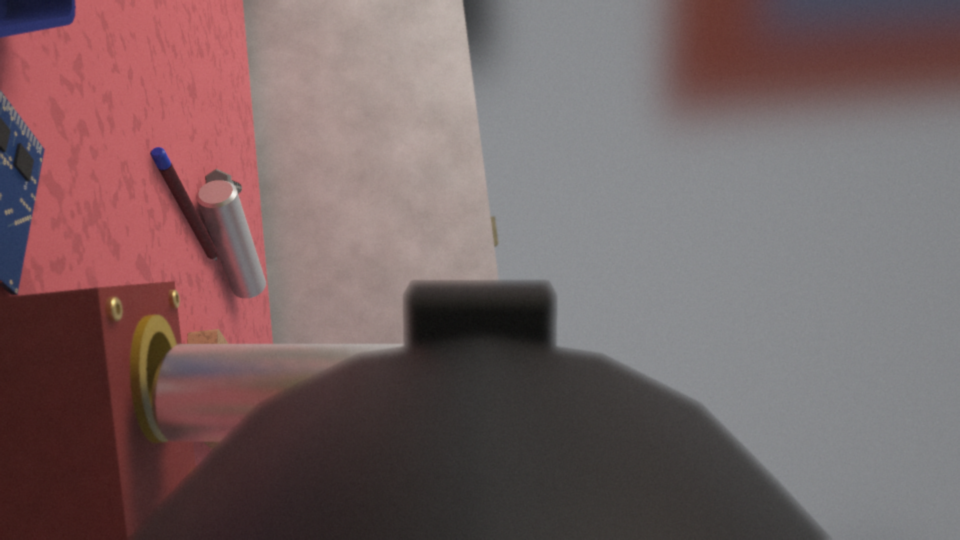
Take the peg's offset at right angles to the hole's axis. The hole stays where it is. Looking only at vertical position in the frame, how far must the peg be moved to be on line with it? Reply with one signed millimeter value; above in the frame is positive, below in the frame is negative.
+4.1 mm
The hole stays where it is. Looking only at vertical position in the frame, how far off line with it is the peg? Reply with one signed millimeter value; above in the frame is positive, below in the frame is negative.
-4.1 mm
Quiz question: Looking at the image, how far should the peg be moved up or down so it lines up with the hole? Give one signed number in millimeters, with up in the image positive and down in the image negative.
+4.1 mm
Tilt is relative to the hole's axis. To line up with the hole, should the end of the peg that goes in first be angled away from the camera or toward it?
toward
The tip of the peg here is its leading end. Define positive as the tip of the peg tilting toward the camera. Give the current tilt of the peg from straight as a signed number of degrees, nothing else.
-8
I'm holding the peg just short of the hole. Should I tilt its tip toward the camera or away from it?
Toward the camera.
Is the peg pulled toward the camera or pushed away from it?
pulled
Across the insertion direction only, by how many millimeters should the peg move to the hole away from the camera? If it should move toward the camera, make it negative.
+9.3 mm
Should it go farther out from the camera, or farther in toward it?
Farther out from the camera, 9.3 mm.
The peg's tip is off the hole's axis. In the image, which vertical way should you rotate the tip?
Down
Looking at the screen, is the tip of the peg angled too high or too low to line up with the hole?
Too high
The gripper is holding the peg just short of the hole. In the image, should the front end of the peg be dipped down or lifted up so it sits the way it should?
down
